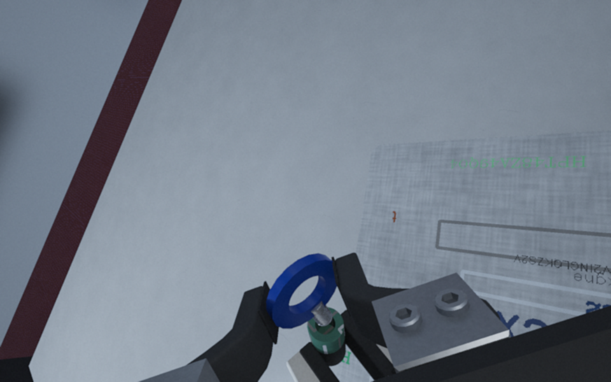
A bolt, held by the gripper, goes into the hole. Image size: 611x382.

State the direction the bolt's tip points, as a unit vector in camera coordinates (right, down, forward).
[0.32, 0.65, 0.68]
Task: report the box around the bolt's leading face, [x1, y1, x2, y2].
[315, 308, 332, 326]
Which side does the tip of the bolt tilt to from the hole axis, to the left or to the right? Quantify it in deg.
12 deg right
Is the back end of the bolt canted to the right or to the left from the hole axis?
Left
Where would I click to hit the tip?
(324, 317)
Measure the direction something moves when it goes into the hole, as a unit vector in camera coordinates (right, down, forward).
[0.12, 0.71, 0.69]
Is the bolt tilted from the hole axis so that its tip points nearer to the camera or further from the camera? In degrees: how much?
0 deg
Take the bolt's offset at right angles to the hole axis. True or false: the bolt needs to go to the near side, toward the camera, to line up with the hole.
True
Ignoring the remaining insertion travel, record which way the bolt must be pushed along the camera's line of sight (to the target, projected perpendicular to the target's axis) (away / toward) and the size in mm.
Toward, 1.2 mm
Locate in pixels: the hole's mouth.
(325, 324)
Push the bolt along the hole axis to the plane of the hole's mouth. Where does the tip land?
(324, 320)
